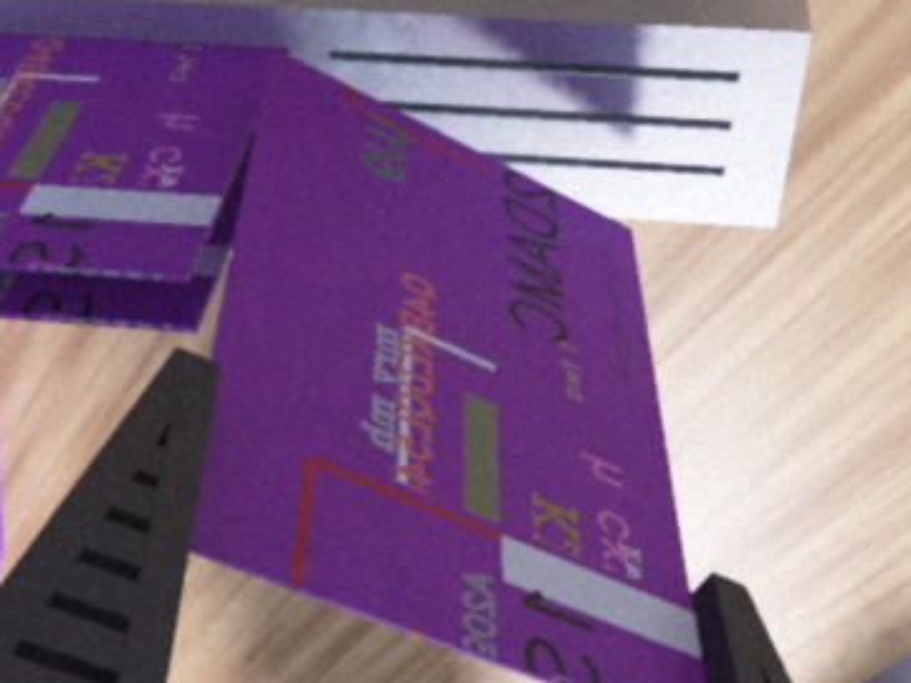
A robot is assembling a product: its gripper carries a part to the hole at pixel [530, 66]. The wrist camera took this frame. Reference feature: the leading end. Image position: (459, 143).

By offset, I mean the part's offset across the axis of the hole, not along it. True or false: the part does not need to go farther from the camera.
True

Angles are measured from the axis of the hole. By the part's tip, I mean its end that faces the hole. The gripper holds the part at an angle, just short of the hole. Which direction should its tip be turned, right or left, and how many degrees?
Right, 7 degrees

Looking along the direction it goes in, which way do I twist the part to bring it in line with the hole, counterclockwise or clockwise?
Twist it 30° counterclockwise.

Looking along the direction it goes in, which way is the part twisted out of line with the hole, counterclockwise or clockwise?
It's twisted 30° clockwise out of line.

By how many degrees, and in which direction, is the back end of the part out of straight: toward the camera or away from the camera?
2°, toward the camera

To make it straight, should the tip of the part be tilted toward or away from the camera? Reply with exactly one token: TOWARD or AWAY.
TOWARD
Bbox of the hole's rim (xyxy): [336, 51, 730, 81]
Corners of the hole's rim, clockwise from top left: (336, 51), (730, 72), (729, 81), (336, 60)
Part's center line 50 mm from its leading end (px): (460, 387)
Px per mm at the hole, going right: 7.5
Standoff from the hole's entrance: 9.9 mm
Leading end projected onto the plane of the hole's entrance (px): (468, 105)
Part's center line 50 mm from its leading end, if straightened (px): (403, 391)
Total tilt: 7 degrees
